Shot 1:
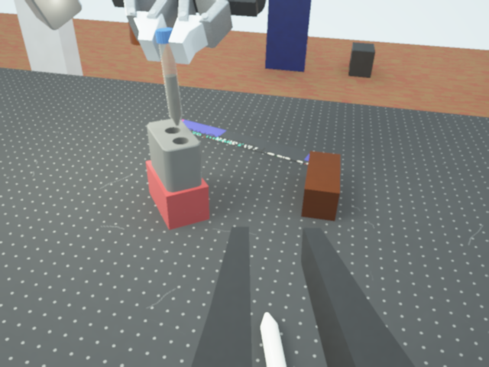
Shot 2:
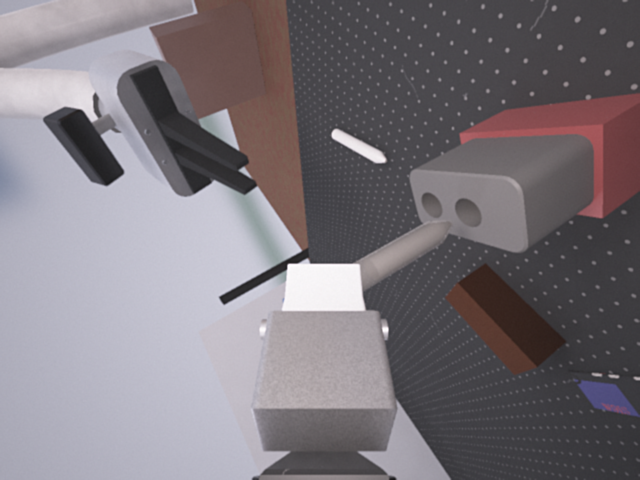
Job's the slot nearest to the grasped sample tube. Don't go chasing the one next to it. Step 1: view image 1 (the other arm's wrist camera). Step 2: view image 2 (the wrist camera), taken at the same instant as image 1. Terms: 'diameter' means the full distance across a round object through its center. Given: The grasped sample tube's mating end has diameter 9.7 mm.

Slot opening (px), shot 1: (172, 130)
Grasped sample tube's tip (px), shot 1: (177, 126)
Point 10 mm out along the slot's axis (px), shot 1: (171, 118)
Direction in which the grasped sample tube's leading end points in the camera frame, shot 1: [0.04, 0.85, 0.53]
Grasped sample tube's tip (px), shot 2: (450, 223)
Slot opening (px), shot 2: (467, 212)
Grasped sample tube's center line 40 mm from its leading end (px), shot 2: (367, 271)
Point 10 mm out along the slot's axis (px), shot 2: (448, 225)
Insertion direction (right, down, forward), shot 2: [0.84, -0.46, 0.28]
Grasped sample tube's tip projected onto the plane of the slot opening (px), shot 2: (460, 217)
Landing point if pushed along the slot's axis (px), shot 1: (177, 132)

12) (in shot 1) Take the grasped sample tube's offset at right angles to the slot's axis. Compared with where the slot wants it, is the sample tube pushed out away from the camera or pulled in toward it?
Pulled in

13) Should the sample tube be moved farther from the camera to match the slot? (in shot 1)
Yes

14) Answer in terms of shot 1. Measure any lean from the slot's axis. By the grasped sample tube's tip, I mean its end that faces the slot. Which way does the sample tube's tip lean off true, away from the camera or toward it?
Toward

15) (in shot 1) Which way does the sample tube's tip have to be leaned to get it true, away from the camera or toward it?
Away

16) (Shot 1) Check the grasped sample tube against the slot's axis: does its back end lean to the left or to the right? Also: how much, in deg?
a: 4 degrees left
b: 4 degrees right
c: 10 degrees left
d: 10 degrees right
a

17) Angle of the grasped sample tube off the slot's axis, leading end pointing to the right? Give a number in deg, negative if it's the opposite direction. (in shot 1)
4
